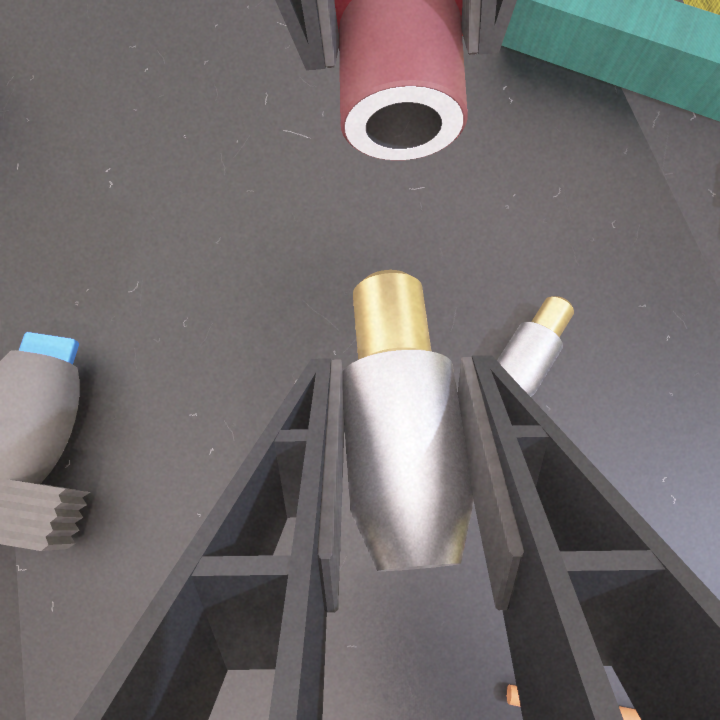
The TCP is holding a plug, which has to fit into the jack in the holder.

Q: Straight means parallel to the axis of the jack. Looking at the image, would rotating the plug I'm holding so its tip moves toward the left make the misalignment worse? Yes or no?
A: Yes

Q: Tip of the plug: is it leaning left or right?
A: Left.

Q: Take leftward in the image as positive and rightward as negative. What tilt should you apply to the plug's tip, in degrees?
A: -4°

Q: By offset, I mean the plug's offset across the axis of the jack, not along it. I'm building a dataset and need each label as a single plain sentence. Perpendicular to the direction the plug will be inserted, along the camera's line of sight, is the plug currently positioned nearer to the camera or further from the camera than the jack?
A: It is positioned further from the camera.

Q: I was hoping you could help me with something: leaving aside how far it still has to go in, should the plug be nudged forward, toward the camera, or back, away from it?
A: forward

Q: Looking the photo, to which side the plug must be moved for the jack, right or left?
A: Right

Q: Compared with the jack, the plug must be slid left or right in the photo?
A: Right

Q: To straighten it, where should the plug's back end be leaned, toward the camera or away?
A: It should be leaned away from the camera.
